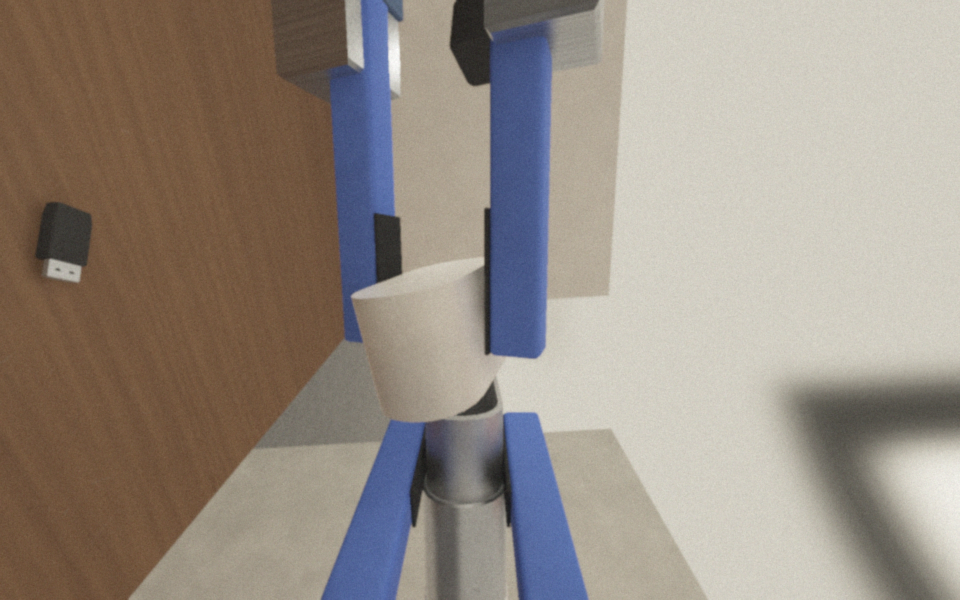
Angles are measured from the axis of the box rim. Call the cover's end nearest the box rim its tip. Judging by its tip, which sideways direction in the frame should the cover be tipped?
Left
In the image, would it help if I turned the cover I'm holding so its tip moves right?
No
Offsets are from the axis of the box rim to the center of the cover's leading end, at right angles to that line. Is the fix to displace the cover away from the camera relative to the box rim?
Yes
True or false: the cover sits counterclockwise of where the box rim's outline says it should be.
False.
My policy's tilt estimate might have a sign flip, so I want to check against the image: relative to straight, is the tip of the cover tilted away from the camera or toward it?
The tip is tilted away from the camera.
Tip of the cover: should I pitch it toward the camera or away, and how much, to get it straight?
Toward, 5°
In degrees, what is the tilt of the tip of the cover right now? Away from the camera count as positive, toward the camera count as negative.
+5°
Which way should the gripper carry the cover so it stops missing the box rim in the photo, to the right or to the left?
It should carry it to the right.
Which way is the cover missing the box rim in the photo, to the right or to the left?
It's missing it to the left.
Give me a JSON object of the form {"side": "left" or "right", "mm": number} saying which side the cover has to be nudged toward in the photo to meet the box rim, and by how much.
{"side": "right", "mm": 3.7}
